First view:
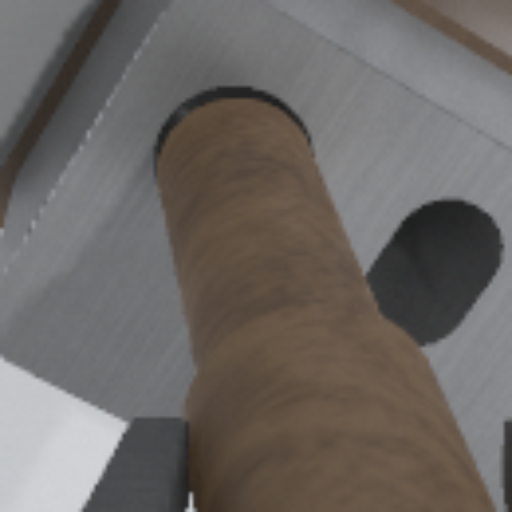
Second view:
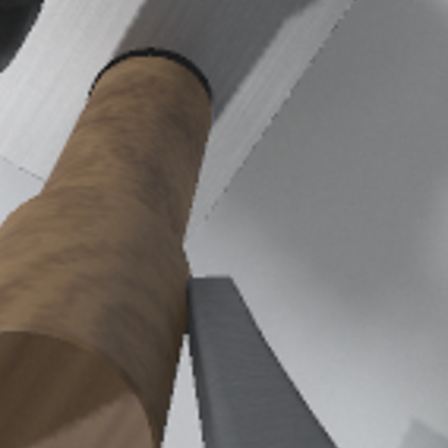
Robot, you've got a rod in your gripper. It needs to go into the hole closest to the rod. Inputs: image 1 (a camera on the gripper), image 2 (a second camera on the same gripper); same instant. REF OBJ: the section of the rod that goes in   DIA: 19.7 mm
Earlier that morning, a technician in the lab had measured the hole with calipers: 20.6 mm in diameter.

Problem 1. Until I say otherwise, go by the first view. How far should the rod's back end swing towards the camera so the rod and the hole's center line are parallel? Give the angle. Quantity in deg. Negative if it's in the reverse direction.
2

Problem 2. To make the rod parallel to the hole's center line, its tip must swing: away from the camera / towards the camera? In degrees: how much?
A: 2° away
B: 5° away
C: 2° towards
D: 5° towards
A

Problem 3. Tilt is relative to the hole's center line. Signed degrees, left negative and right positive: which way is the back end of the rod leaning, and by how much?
+5°

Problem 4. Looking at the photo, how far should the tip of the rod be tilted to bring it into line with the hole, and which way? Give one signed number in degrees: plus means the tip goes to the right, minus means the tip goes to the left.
5°
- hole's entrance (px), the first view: (233, 163)
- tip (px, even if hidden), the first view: (234, 169)
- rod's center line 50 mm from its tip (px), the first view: (291, 354)
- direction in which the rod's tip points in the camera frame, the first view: [-0.17, -0.43, 0.89]
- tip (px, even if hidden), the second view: (150, 114)
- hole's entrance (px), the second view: (150, 109)
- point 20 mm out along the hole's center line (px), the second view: (147, 154)
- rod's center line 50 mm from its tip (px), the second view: (104, 238)
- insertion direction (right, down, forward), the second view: [0.08, -0.37, 0.92]
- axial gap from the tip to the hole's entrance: 2.2 mm
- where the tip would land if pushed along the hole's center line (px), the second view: (150, 109)
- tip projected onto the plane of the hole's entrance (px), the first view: (234, 163)

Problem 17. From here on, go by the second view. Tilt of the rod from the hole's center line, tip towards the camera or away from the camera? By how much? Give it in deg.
away, 1°
